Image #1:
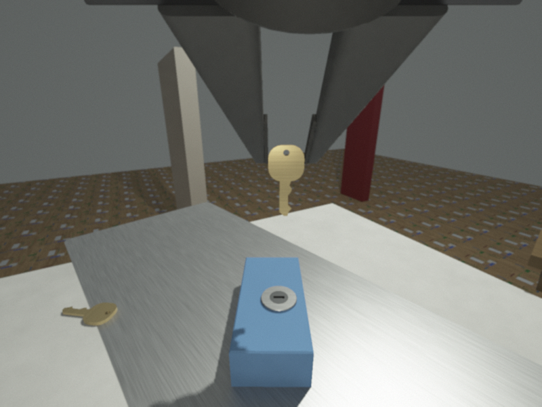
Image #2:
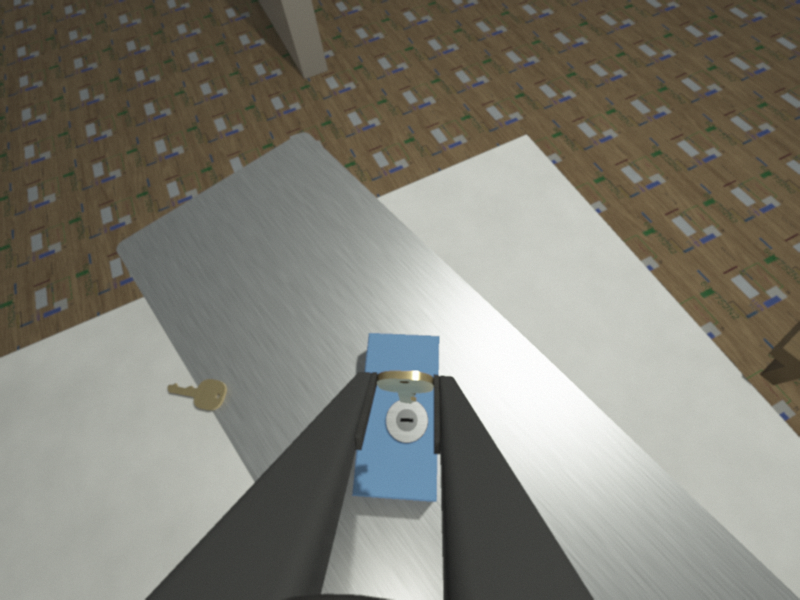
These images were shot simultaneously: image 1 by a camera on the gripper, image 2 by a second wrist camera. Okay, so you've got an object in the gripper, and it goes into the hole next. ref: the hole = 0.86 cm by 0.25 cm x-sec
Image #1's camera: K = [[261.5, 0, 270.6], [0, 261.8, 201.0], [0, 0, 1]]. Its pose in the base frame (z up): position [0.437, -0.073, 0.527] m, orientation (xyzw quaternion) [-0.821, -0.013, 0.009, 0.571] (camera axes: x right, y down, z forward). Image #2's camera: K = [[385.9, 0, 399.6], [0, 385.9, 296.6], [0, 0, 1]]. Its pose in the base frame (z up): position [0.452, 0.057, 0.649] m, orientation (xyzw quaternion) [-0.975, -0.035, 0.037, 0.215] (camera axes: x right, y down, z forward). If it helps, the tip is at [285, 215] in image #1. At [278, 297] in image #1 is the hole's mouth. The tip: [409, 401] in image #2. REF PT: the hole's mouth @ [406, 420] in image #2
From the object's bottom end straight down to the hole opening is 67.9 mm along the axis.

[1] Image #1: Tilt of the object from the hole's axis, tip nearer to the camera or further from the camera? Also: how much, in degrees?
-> 2° nearer
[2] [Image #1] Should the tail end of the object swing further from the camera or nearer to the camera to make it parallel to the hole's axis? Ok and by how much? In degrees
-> 2° nearer
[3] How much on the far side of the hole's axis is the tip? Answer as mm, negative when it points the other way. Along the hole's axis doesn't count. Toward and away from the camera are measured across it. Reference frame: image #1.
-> 0.4
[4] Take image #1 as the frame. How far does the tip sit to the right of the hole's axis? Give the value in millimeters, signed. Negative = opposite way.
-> 3.8
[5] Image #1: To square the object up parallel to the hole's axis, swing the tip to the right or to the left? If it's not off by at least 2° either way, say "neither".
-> neither
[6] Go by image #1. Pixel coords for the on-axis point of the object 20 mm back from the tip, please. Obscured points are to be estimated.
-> [285, 186]
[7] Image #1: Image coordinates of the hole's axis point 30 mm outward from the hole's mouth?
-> [279, 263]
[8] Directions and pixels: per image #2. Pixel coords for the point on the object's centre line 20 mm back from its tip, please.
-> [407, 391]
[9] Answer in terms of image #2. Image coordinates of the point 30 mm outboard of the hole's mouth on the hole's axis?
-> [404, 413]
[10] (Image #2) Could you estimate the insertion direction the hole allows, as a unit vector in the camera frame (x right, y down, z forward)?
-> [0.06, 0.42, 0.90]
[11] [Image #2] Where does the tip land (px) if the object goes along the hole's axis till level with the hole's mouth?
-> [412, 420]
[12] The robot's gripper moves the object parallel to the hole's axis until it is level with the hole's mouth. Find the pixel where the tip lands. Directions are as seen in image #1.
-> [283, 297]
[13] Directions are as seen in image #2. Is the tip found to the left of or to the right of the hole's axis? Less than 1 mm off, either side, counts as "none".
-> right
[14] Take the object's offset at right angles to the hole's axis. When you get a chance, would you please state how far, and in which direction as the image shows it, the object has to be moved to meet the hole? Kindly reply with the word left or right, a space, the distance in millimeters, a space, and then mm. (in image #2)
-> left 3.9 mm
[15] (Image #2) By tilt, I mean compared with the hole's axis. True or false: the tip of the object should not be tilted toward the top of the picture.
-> False
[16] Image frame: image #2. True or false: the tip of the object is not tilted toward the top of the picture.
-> True
